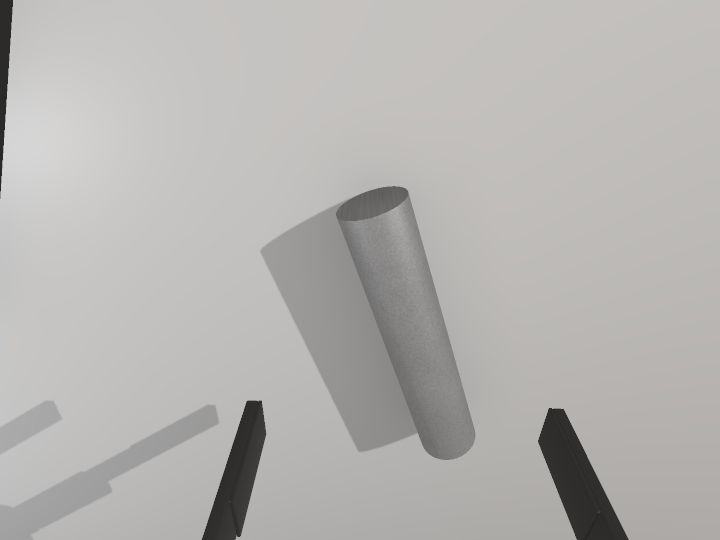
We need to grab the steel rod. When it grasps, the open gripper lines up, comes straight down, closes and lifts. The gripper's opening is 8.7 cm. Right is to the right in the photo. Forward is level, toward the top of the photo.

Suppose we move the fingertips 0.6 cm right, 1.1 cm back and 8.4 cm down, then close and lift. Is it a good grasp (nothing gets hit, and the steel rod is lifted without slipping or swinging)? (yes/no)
no

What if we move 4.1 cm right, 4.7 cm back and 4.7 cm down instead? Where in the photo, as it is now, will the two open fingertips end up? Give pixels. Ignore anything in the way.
(385, 408) and (575, 413)

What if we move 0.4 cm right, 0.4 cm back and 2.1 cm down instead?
(288, 378) and (531, 385)
